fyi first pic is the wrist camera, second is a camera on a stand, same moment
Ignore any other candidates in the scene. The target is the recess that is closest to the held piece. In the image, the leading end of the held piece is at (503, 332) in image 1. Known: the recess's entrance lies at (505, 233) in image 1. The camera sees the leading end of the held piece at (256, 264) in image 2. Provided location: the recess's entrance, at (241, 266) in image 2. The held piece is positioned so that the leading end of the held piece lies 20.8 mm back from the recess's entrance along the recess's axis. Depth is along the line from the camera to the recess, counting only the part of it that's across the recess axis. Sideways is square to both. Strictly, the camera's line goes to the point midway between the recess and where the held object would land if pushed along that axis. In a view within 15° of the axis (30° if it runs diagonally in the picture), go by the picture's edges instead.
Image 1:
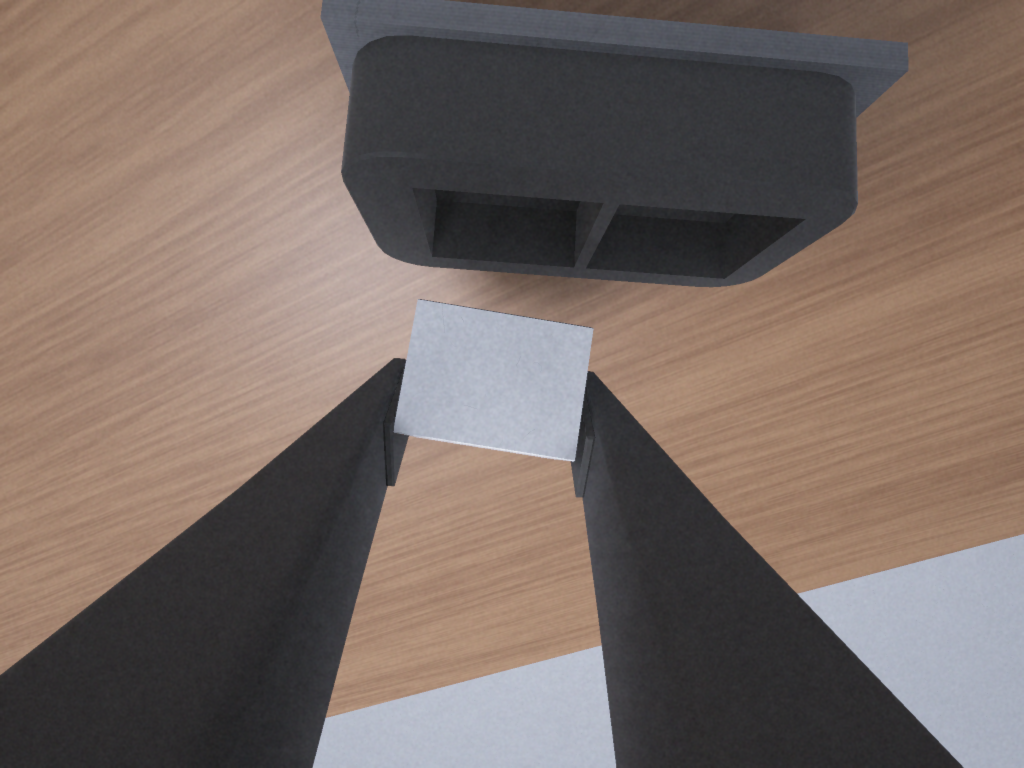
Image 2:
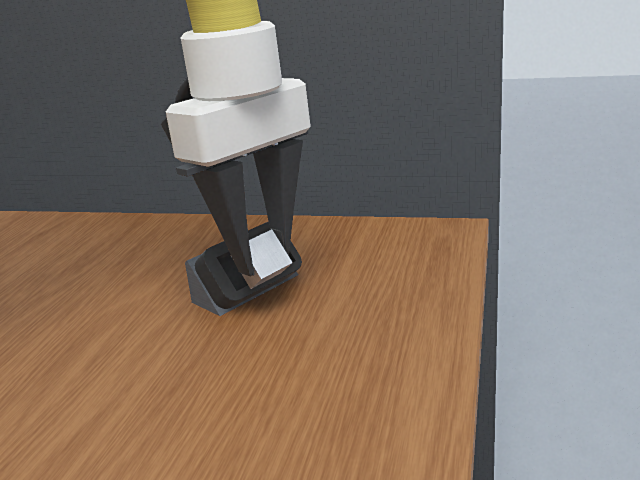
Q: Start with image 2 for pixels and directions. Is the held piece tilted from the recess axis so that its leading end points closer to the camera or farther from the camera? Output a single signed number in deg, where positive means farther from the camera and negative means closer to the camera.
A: 5
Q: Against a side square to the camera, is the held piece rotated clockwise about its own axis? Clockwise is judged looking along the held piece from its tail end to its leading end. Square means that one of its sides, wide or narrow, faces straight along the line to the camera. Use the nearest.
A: Yes
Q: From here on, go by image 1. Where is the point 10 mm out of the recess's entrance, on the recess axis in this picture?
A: (502, 276)
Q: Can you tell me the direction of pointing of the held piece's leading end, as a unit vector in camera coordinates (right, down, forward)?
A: [0.16, -0.98, 0.13]
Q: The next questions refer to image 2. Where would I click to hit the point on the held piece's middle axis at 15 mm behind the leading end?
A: (262, 258)
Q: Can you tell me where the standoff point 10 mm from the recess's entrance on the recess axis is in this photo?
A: (246, 262)
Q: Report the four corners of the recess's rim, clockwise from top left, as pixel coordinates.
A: (216, 257), (246, 243), (266, 276), (236, 291)
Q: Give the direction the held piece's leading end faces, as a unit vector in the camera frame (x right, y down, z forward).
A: [-0.42, 0.38, 0.82]
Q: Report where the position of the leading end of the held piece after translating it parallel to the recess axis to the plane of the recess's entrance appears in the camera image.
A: (246, 273)
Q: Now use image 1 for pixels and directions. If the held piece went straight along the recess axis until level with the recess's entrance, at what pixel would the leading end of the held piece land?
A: (509, 246)
